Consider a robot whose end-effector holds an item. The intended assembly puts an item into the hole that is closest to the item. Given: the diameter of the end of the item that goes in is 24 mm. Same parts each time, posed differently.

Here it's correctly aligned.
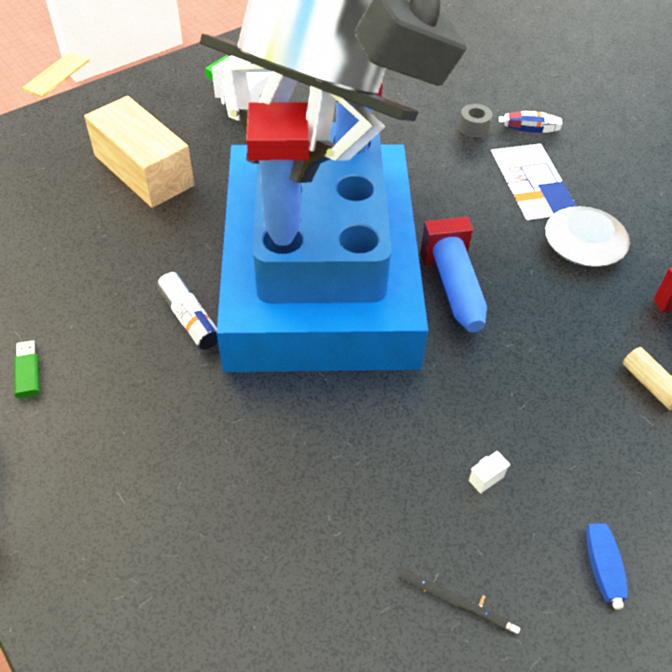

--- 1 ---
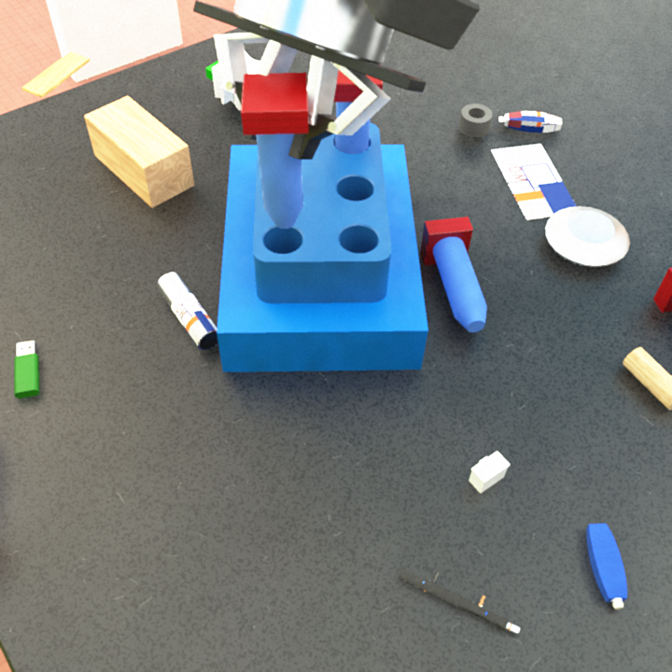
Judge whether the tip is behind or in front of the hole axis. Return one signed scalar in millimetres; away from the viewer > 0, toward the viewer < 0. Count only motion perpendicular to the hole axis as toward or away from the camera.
-11.7
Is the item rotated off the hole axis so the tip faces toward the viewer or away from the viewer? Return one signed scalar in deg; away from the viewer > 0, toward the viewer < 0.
-1

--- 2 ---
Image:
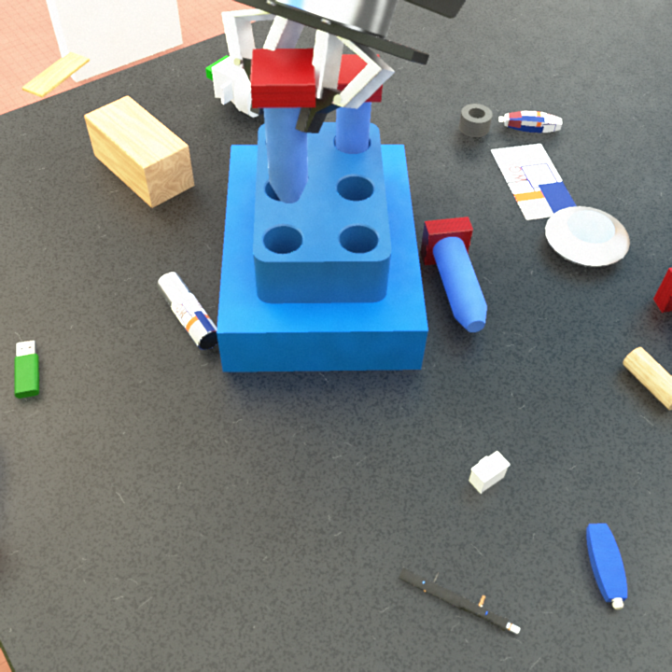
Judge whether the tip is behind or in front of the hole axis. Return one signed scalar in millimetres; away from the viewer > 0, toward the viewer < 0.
7.6
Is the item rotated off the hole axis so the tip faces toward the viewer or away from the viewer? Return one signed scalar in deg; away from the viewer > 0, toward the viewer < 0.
0
